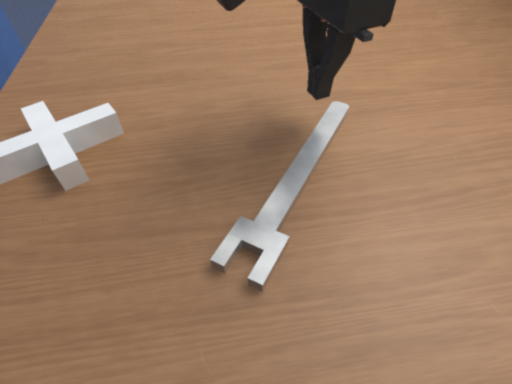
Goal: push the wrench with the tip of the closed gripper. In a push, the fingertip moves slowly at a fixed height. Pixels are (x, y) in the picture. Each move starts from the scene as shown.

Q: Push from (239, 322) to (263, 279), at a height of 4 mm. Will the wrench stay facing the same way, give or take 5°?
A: Yes.

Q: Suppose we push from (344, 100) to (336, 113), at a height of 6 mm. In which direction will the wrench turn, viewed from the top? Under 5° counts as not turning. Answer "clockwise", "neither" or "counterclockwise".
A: neither

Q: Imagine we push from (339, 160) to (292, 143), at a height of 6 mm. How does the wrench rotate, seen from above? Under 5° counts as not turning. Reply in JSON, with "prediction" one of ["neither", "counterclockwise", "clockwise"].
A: {"prediction": "counterclockwise"}

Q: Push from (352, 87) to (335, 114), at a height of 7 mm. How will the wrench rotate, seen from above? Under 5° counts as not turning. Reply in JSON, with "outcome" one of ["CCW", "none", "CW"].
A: {"outcome": "none"}

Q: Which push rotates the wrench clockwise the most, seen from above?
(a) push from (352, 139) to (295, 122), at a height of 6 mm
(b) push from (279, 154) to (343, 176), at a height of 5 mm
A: (b)
